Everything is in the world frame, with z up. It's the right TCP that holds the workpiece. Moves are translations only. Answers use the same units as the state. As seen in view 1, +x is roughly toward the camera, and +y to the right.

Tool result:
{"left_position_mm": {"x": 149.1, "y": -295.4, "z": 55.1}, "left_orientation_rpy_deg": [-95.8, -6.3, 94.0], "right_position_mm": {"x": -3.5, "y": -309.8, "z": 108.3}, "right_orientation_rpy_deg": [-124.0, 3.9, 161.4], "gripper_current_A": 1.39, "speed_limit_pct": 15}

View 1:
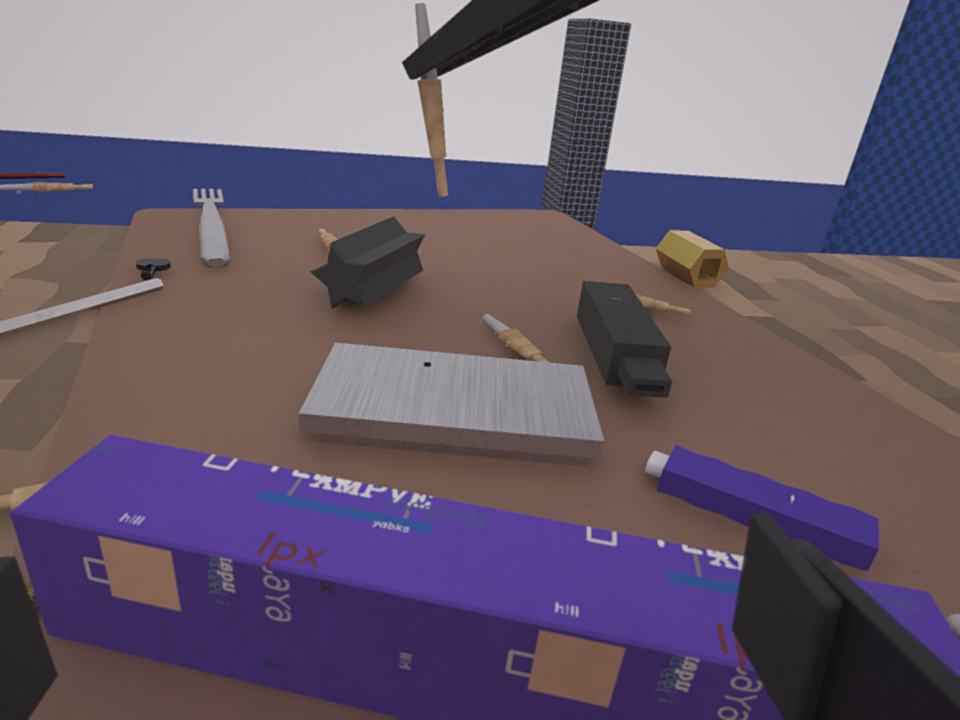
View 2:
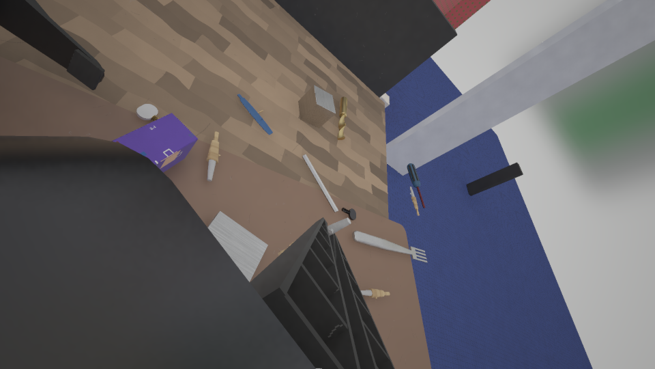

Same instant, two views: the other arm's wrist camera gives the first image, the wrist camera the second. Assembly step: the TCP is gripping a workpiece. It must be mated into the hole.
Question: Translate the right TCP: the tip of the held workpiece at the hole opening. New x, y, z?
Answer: {"x": -4.3, "y": -311.3, "z": 46.5}
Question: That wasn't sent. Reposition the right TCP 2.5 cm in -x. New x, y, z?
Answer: {"x": -28.5, "y": -309.8, "z": 108.3}
